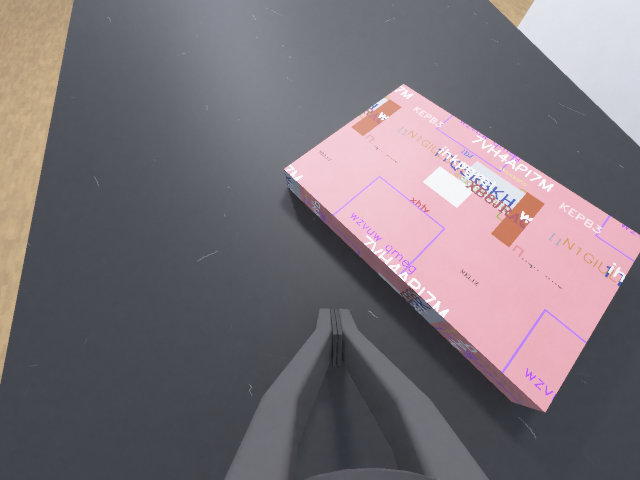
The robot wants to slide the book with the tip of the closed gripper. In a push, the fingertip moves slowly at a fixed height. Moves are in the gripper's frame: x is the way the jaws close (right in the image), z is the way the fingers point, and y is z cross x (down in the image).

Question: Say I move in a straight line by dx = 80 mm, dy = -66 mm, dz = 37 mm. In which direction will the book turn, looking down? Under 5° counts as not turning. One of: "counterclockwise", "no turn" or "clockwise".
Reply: no turn
